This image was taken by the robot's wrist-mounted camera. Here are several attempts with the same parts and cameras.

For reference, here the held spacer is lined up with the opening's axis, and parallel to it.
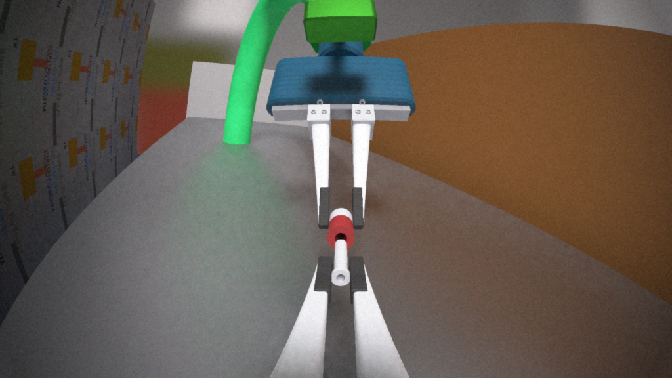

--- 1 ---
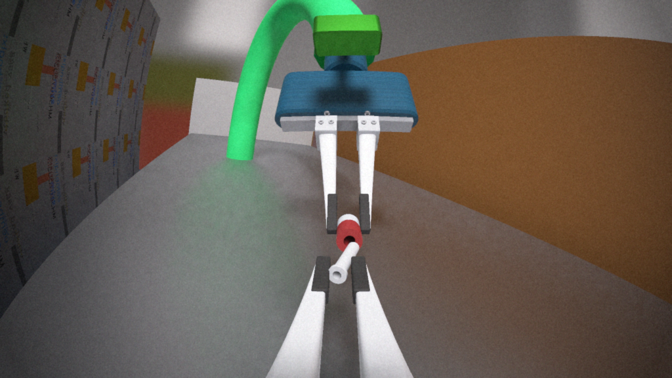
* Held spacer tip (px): (353,247)
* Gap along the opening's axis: 11.6 mm

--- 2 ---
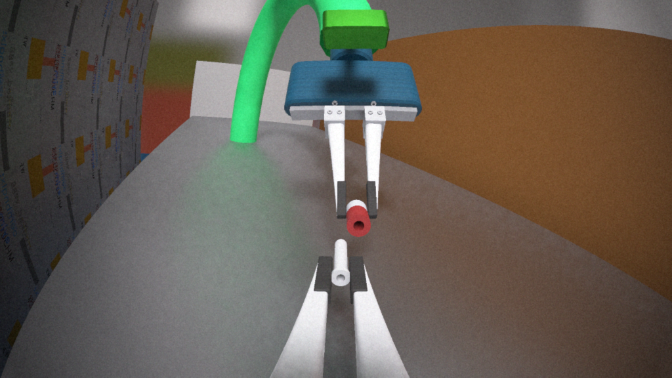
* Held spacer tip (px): (340,244)
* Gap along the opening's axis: 27.5 mm

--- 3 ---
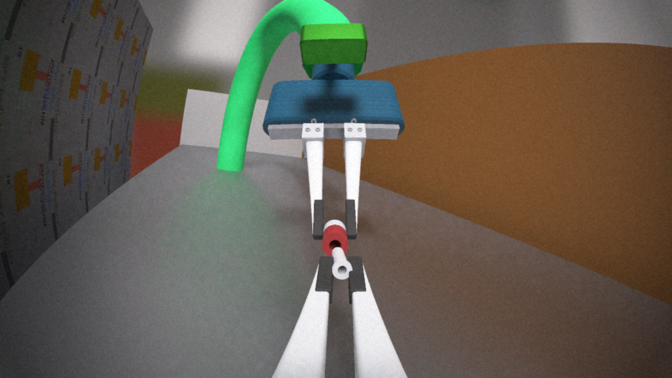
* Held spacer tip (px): (337,252)
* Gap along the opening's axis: 10.5 mm

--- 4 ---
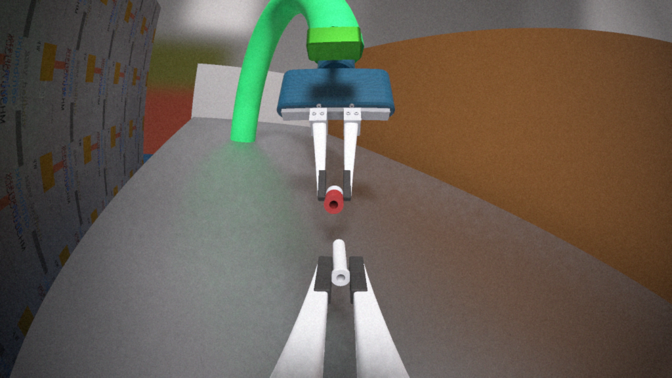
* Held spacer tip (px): (338,244)

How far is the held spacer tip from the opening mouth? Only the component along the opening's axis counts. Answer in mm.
Hard to tell from this far: roughly 52 to 74 mm. A closer look would settle it.

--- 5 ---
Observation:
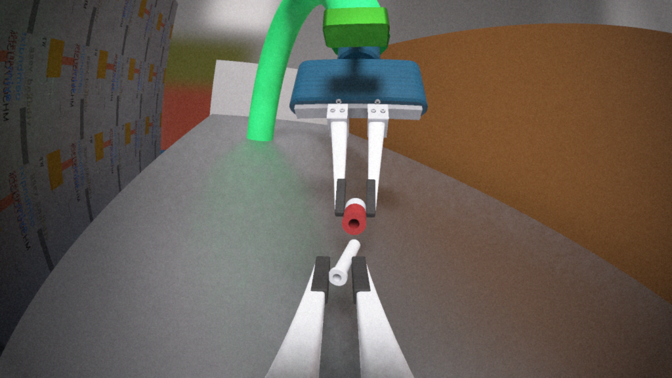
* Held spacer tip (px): (354,244)
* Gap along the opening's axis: 27.8 mm

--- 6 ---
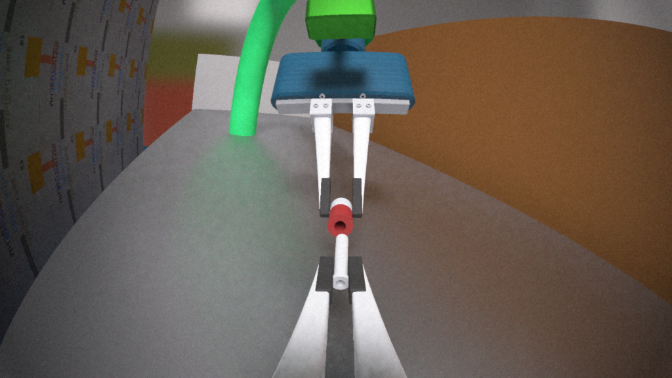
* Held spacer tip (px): (342,238)
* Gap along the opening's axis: 19.7 mm

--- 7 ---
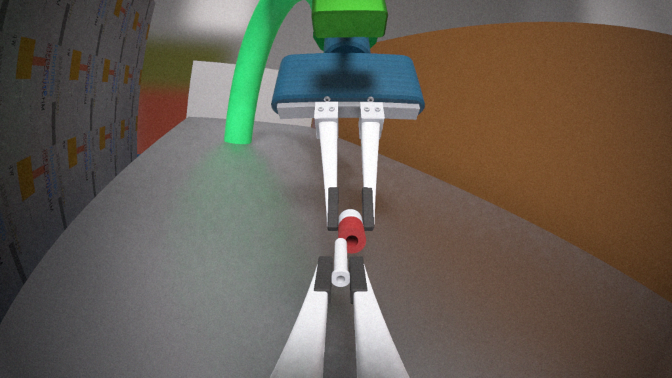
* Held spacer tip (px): (340,243)
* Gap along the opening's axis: 1.2 mm
